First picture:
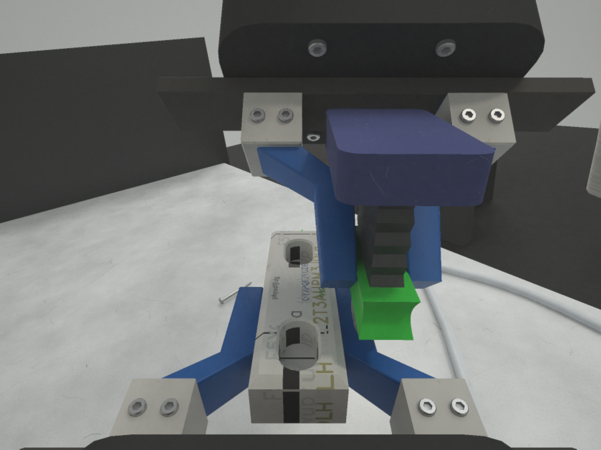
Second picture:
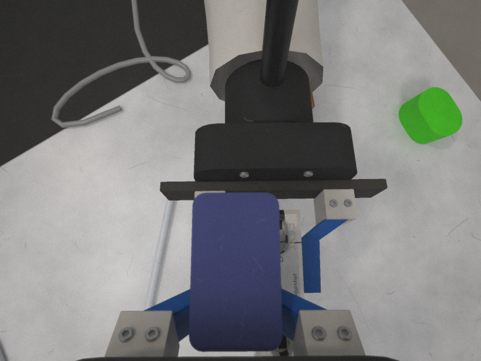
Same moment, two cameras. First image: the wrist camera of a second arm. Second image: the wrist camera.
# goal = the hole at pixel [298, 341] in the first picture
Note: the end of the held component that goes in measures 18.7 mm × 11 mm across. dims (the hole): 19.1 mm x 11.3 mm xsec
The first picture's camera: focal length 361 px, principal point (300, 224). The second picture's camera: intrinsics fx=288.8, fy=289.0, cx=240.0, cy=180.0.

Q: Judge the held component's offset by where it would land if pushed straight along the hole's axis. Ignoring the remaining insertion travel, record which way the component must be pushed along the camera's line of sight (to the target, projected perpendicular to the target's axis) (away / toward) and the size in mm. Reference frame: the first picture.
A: Toward, 11.1 mm

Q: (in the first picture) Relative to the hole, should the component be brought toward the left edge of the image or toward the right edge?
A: It should be brought toward the left edge.

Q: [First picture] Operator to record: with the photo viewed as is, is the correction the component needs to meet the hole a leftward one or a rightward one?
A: Leftward

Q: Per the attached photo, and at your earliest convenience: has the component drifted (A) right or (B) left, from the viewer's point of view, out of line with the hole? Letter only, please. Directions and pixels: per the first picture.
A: A
